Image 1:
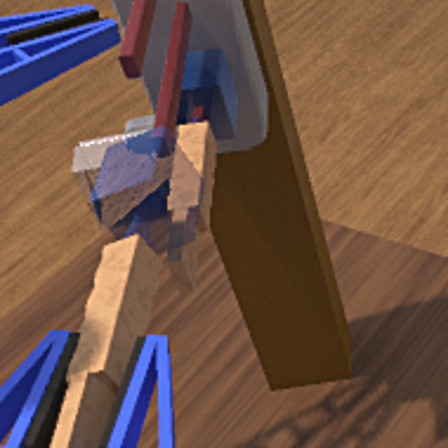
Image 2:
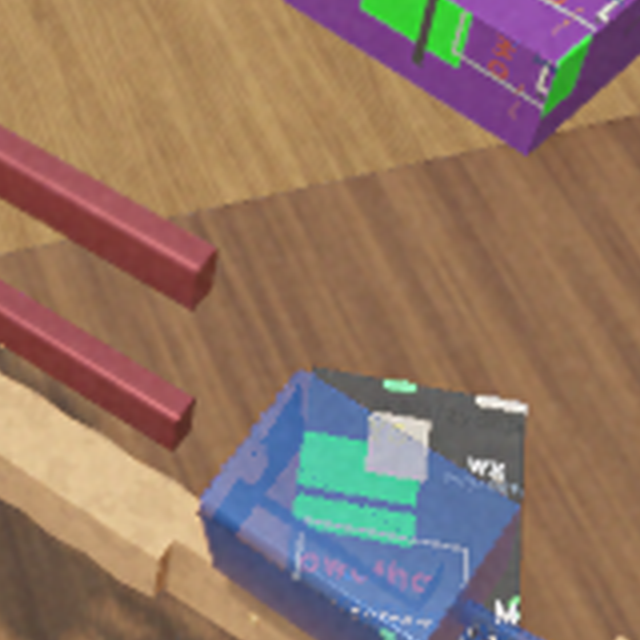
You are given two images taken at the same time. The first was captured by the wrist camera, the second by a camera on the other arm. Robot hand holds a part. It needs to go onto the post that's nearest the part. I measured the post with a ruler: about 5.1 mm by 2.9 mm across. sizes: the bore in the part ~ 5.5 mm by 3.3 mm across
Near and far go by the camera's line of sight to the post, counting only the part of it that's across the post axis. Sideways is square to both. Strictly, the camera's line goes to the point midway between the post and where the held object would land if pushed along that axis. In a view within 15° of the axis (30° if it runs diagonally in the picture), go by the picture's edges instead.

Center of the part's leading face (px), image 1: (157, 165)
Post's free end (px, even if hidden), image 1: (160, 147)
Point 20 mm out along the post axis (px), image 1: (151, 205)
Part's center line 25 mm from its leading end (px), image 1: (137, 242)
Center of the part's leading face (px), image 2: (254, 469)
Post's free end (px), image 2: (183, 425)
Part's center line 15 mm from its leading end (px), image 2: (417, 579)
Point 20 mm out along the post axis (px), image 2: (401, 561)
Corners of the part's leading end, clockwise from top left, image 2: (301, 362), (307, 440), (210, 569), (193, 503)
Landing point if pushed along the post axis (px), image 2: (183, 425)
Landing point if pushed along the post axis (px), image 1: (160, 147)
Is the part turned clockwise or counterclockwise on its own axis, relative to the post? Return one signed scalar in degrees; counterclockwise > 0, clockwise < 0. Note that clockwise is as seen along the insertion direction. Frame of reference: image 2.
15
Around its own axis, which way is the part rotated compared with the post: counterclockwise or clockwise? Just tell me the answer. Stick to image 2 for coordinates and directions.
Counterclockwise
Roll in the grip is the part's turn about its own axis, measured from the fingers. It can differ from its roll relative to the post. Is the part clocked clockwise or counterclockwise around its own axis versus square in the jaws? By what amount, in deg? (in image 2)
Counterclockwise, 26°
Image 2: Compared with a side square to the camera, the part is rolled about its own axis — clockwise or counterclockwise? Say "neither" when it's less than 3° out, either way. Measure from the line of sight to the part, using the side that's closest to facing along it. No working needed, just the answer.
Clockwise
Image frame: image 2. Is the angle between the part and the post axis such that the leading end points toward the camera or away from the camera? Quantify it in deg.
Away, 2°
